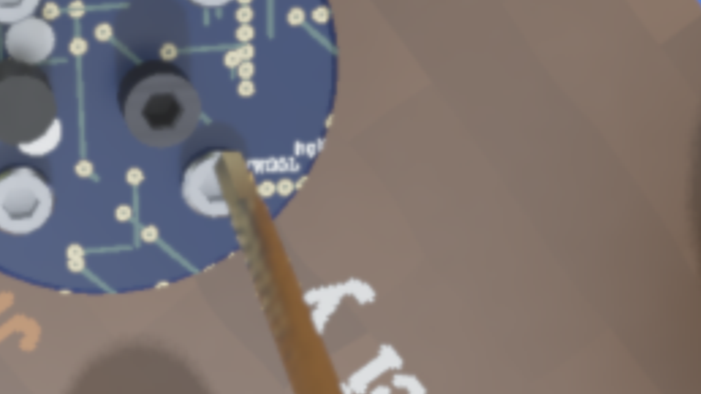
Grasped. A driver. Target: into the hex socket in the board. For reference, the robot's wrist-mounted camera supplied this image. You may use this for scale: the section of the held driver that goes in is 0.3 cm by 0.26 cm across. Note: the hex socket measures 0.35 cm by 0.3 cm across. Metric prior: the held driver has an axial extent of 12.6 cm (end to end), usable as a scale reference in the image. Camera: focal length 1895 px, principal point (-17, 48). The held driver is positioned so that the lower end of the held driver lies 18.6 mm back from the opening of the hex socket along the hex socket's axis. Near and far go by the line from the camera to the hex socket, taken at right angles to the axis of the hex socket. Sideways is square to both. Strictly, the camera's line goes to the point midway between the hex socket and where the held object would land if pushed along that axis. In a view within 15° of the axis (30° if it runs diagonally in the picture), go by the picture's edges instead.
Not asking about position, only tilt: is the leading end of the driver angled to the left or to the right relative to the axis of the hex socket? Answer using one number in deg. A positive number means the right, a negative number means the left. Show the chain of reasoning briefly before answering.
Leading end at (230, 166)
30 mm back along its center line: (295, 333)
If it were straight, that would be at (321, 319)
The difference has a component of 29.6 px to the left
At about 14.88 px/mm, that's 29.6 / 14.88 = 2.0 mm
Its tail end leans asin(2.0 / 30) = 4° that way, so its leading end points to the right
Final answer: 4
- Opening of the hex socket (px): (162, 111)
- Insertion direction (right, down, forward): [-0.08, -0.29, 0.95]
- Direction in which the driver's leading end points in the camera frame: [-0.02, -0.32, 0.95]
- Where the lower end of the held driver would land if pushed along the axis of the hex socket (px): (188, 96)
